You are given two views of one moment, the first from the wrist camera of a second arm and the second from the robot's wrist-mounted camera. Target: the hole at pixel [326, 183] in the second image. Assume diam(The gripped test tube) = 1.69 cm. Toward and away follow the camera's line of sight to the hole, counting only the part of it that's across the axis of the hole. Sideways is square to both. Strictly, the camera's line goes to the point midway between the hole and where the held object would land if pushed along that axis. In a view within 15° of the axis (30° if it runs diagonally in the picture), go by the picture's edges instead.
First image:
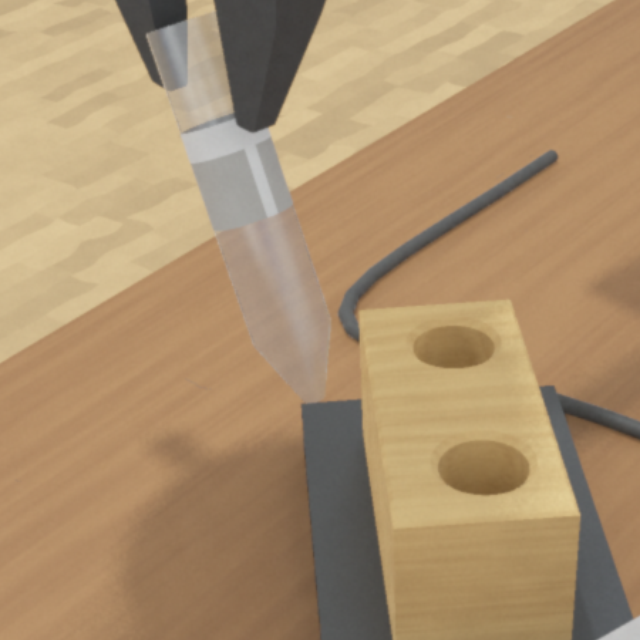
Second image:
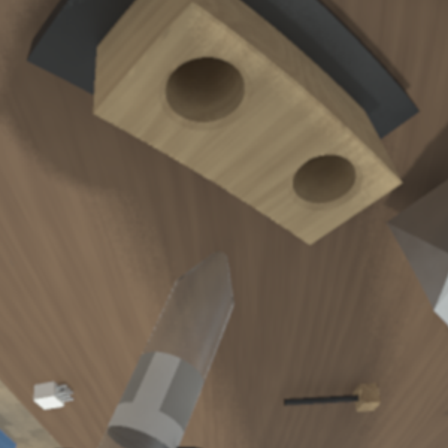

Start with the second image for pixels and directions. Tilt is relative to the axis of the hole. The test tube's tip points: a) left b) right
b

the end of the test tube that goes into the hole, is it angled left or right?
right

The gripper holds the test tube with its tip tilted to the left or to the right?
The tip is tilted to the right.

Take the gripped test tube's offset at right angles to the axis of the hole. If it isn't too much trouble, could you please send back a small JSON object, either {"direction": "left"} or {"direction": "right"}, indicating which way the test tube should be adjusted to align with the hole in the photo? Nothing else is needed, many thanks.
{"direction": "right"}

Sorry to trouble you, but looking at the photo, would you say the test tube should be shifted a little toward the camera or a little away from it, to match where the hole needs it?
toward

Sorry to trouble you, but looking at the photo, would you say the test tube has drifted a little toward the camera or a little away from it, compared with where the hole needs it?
away

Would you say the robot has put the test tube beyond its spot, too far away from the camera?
Yes
